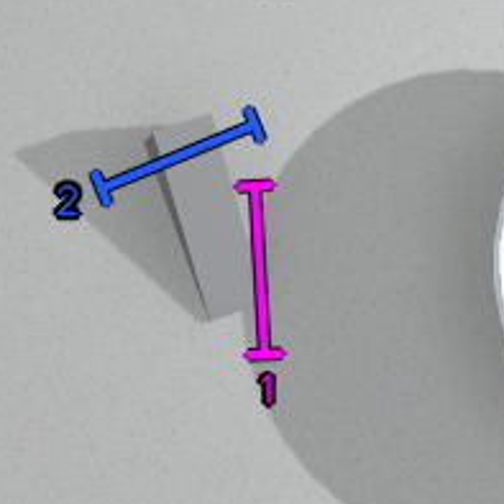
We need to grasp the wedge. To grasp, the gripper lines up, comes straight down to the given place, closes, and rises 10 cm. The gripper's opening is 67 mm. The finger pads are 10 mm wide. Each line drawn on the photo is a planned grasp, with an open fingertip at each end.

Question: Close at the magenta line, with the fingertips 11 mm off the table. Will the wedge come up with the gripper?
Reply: No.
